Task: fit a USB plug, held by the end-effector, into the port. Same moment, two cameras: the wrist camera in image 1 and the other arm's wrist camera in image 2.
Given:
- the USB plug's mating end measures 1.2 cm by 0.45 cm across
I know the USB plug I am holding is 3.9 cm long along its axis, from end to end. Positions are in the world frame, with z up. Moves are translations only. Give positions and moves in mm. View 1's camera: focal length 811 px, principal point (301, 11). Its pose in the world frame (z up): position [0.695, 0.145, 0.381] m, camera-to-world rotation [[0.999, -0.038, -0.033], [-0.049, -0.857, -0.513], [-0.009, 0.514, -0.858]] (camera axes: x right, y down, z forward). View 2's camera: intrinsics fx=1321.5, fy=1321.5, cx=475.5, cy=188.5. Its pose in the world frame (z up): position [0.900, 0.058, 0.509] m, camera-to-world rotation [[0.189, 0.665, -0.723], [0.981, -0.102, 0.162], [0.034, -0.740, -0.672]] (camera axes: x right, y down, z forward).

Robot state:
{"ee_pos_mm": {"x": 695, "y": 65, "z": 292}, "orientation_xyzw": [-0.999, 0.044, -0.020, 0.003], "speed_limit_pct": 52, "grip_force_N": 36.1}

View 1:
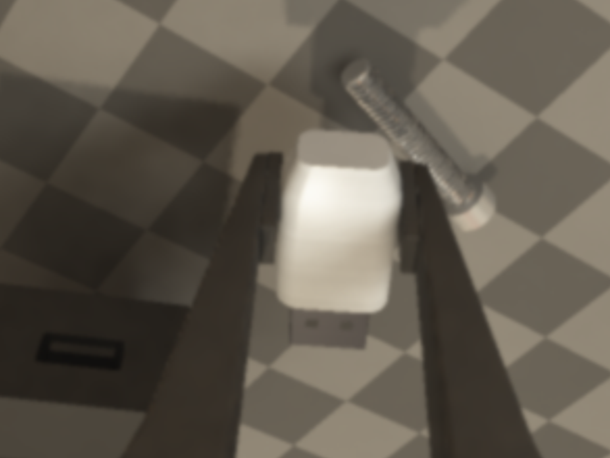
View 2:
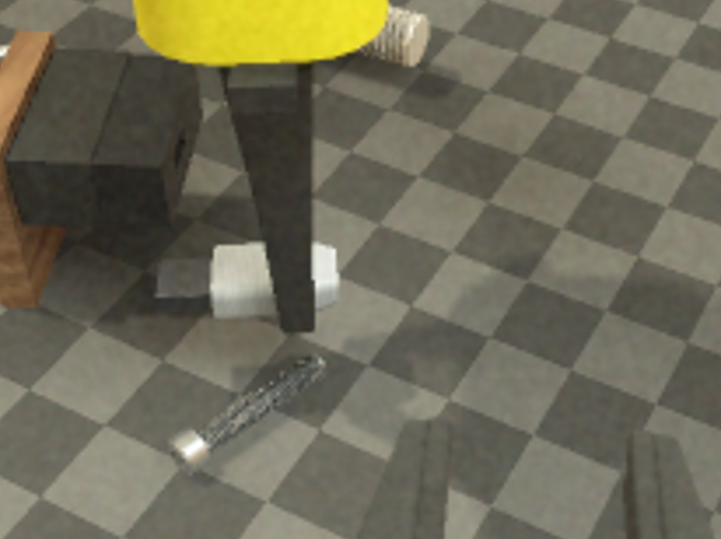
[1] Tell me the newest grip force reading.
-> 36.1 N

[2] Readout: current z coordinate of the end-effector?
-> 292

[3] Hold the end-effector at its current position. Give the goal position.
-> {"x": 695, "y": 65, "z": 292}
